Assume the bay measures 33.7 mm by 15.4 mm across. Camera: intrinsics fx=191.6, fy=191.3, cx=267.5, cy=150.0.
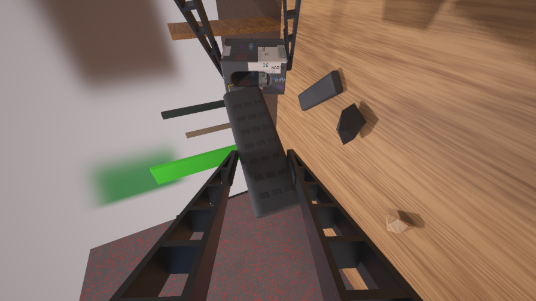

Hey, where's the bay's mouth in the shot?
(250, 80)

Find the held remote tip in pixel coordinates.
(242, 94)

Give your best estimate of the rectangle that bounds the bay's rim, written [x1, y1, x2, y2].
[231, 72, 270, 88]

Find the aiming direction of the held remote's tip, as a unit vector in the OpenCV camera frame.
[-0.30, -0.87, 0.40]

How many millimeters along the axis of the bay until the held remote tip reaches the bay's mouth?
14.8 mm

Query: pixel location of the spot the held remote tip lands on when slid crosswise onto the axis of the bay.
(250, 90)

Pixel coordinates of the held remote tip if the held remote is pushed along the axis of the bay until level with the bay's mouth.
(243, 84)

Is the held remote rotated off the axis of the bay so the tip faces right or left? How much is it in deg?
left, 17°

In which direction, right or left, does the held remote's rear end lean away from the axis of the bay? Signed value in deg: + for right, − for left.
17

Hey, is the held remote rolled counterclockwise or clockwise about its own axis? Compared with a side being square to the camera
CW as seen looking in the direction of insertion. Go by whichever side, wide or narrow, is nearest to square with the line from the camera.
clockwise

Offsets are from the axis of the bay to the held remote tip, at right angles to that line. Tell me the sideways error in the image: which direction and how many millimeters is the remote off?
Left, 6.5 mm

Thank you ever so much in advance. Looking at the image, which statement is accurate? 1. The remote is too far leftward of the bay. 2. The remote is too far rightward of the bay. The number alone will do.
1

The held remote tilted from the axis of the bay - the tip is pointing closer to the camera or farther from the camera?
closer

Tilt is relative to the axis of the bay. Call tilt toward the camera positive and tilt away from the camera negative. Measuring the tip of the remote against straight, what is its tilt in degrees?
+10°

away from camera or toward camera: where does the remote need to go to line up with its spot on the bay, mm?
toward camera, 4.8 mm

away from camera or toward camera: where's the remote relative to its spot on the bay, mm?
away from camera, 4.8 mm
